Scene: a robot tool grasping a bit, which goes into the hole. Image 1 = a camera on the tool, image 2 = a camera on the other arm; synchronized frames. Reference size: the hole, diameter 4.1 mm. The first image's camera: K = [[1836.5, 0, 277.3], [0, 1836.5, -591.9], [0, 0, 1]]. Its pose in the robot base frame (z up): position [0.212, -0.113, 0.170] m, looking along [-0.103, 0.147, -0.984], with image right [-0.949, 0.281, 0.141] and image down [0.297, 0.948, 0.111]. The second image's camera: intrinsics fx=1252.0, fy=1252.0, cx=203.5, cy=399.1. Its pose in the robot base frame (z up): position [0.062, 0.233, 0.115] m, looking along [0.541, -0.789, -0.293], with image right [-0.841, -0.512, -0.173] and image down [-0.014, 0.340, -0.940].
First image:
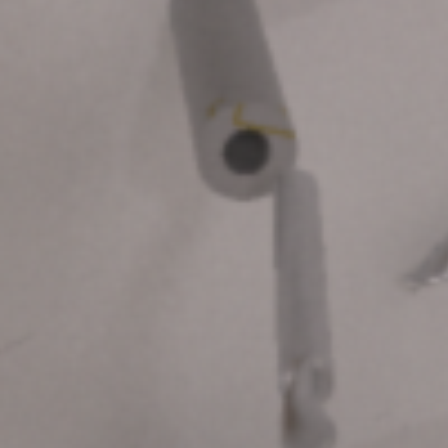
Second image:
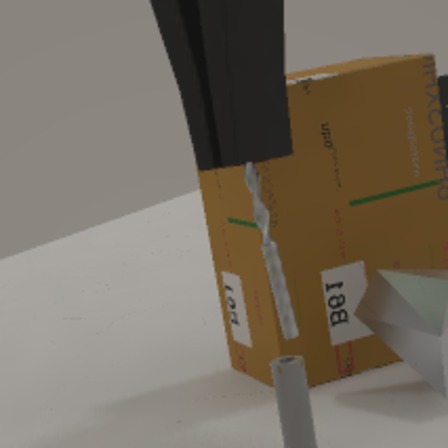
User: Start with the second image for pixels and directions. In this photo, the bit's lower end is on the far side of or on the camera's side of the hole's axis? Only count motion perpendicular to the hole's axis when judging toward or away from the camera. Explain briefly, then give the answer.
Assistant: The second image: leading end at [291, 337], hole at [286, 360]
The first image: leading end at [295, 188], hole at [247, 152]
Let g be the gap along the axis, d the offset away from the second image's camera, and s the offset to the right in the second image
s ≈ 2.2 mm
In the second image it looks 5.5 mm out along the axis: 0.96 g + 0.27 d = 5.5
In the first image it looks 3.6 mm out along the axis: 0.49 g - 0.73 d - 0.48 s = 3.6
Solving: g = 6.3 mm, d = -2.1 mm
So: camera's side
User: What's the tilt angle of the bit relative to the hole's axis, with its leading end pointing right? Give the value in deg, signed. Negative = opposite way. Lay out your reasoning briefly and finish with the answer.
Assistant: Leading end at [291, 337]
30 mm back along its center line: [262, 221]
If it were straight, that would be at [273, 220]
The difference has a component of 10.3 px left
At about 4.08 px/mm, that's 10.3 / 4.08 = 2.5 mm
Its rear end leans asin(2.5 / 30) = 5° that way, so its leading end points right
So: 5
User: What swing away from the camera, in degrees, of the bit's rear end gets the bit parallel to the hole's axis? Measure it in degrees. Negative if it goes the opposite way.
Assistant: -5
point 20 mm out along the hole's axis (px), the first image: [281, 293]
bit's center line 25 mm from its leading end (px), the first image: [306, 391]
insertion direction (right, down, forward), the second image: [0.17, 0.94, 0.29]
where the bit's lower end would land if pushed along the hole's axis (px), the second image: [295, 361]
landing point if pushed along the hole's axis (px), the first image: [284, 148]
